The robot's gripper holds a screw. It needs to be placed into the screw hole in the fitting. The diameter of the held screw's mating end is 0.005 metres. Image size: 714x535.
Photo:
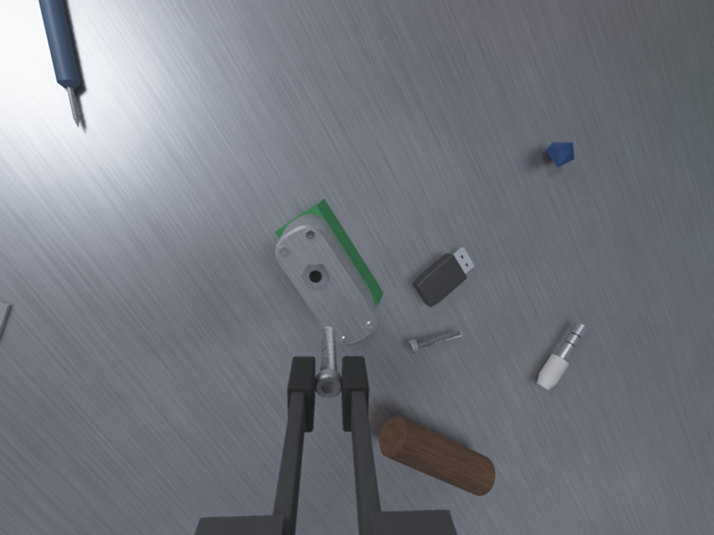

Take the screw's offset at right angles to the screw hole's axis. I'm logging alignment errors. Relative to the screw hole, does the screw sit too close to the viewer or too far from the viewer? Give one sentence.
It sits too far from the viewer.
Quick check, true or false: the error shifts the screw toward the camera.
False
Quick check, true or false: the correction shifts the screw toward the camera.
True
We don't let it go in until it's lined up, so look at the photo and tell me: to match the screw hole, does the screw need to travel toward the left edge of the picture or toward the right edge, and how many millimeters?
Toward the left edge, 6.7 mm
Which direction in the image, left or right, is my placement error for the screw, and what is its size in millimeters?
Right, 6.7 mm
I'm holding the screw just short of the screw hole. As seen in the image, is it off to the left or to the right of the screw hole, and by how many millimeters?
To the right, 6.7 mm
